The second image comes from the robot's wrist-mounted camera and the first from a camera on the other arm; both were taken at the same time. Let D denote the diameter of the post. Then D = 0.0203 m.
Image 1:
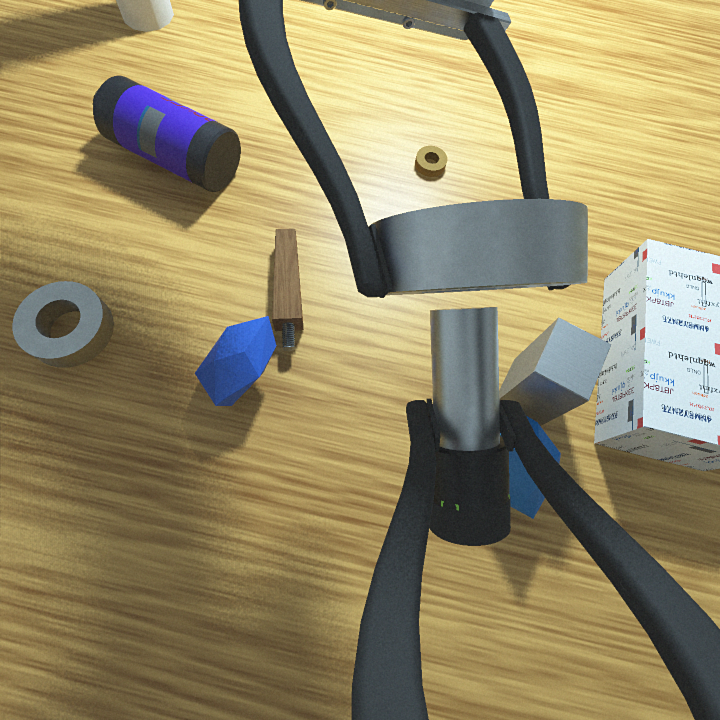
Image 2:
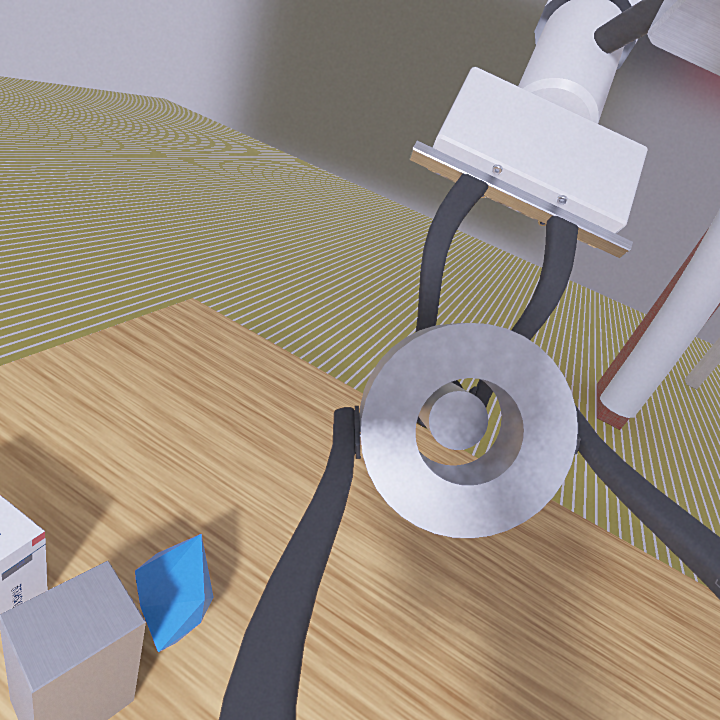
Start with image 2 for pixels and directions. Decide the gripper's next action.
It's lined up and straight, so push it straight on.
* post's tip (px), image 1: (463, 308)
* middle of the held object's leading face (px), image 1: (473, 289)
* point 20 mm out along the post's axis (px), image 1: (461, 241)
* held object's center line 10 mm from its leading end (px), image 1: (472, 256)
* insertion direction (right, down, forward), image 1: [0.05, 0.99, 0.11]
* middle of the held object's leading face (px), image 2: (454, 418)
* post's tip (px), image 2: (458, 420)
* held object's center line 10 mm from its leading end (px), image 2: (461, 425)
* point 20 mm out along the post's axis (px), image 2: (473, 434)
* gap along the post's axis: 6 mm
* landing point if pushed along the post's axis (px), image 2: (450, 415)
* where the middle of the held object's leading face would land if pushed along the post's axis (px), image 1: (474, 308)
